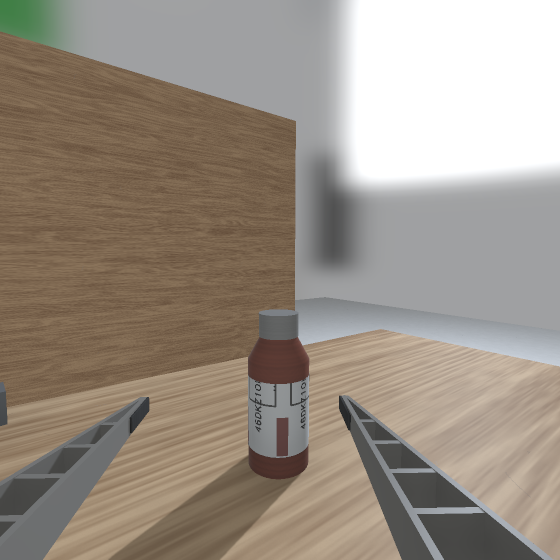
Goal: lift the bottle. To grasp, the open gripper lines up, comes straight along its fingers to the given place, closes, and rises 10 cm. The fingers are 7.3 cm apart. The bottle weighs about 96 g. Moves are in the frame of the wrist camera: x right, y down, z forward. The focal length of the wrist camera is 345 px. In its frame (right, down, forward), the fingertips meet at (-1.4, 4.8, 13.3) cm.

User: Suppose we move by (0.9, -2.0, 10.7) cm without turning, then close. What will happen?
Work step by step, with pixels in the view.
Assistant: Open fingertips: (220, 319) and (325, 319)
Their height above the table: 10.4 cm
Way in: clear.
The fingers overlap it by 1.2 cm from their tips.
Width at the pads: 2.6 cm
Once gripped, the pads press on it about 10° from head-on.
Weight: about 96 g
Center of mass: (278, 396)
The pads can hold that.
Answer: It's held firmly, and lifts cleanly.
